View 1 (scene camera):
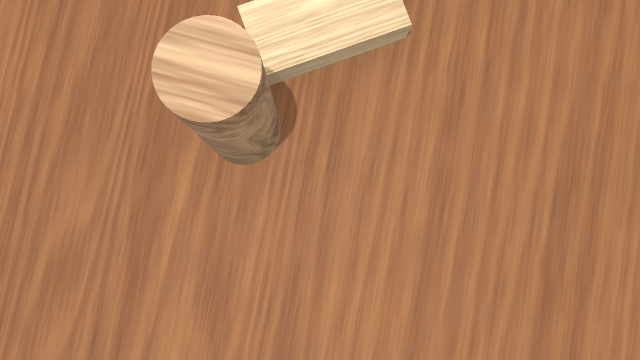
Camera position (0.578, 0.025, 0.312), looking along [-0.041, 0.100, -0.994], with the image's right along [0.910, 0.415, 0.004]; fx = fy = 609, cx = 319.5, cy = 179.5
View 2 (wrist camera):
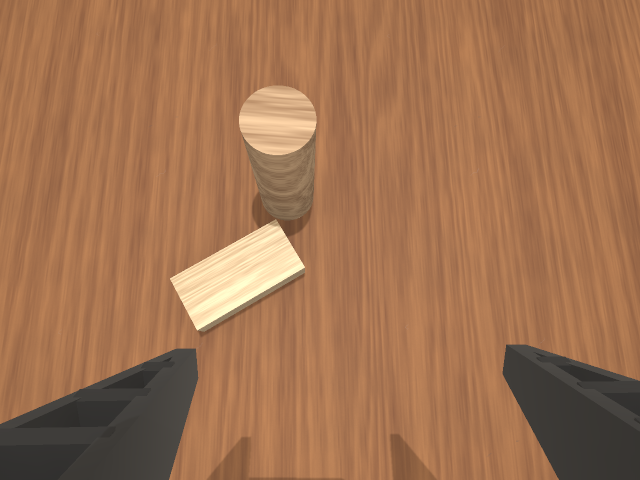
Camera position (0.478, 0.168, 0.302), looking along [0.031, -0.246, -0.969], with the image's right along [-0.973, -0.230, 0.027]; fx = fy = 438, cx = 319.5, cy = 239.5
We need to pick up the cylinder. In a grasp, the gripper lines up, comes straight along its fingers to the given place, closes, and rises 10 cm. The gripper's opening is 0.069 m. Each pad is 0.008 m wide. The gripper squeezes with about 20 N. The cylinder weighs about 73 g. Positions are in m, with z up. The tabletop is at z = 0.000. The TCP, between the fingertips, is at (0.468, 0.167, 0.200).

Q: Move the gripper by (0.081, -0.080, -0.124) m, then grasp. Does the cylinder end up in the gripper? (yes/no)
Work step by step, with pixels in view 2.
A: Open fingertips: (153, 175) and (280, 174)
Their height above the table: 0.076 m
Way in: a finger hits the cylinder at (283, 171).
Answer: no

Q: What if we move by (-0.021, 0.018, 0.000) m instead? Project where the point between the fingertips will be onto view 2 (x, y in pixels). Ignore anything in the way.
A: (432, 472)

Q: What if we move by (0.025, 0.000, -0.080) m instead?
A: (272, 342)
